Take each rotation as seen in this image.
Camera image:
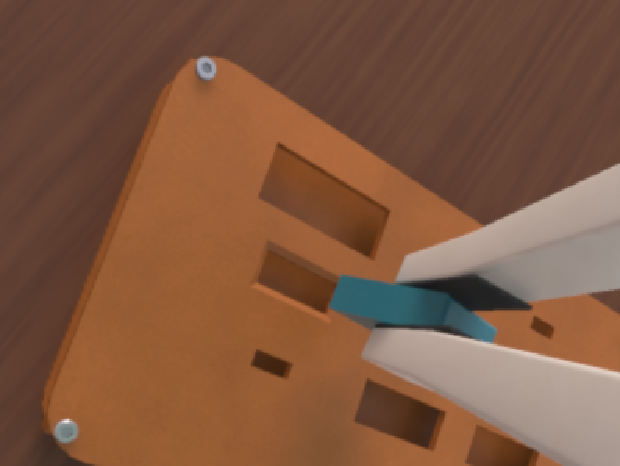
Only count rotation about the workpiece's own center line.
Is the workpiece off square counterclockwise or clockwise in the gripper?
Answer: counterclockwise
